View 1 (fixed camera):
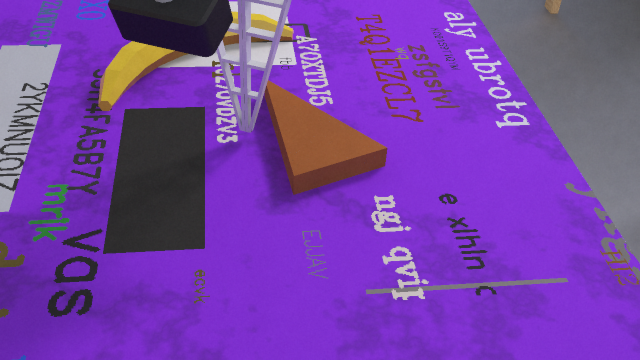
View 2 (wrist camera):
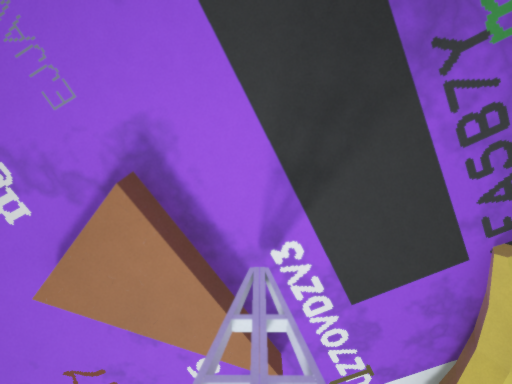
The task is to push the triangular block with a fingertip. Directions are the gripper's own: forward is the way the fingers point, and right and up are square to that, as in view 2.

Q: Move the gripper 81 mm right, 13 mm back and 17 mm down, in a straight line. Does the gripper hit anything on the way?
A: No.

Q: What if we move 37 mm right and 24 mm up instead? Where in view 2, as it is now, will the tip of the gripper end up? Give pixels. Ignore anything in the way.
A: [357, 217]

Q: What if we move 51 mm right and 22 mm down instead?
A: [376, 315]
